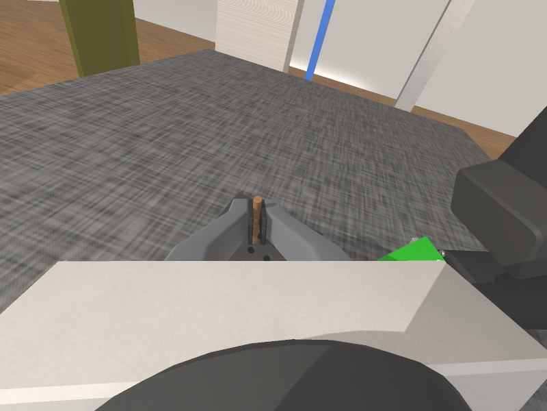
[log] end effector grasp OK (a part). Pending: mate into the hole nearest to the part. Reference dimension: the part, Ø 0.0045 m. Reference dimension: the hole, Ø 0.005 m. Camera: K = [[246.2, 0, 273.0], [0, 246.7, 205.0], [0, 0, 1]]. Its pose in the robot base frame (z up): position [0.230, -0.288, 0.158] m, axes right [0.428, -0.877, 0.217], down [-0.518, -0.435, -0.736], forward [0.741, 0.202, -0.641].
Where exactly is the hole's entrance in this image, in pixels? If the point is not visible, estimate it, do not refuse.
(251,249)
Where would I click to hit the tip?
(253,240)
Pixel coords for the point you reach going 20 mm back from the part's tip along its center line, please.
(255,224)
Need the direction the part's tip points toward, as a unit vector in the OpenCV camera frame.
[-0.11, 0.60, 0.79]
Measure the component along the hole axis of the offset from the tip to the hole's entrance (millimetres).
5 mm
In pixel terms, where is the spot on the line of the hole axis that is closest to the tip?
(251,246)
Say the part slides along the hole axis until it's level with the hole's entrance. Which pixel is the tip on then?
(253,244)
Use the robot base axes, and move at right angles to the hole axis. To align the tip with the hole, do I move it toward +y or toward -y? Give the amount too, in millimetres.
-y, 1 mm
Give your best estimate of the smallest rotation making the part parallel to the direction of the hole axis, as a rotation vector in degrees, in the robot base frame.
[0, 0, 0]
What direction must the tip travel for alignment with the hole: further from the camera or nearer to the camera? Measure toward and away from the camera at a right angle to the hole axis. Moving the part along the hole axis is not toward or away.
nearer
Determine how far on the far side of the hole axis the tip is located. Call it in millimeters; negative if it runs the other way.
4
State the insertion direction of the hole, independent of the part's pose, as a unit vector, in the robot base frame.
[0.23, 0.00, -0.97]
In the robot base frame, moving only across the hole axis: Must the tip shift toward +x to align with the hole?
no
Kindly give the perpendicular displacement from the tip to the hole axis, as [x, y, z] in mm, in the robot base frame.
[-4.0, -1.1, -0.9]
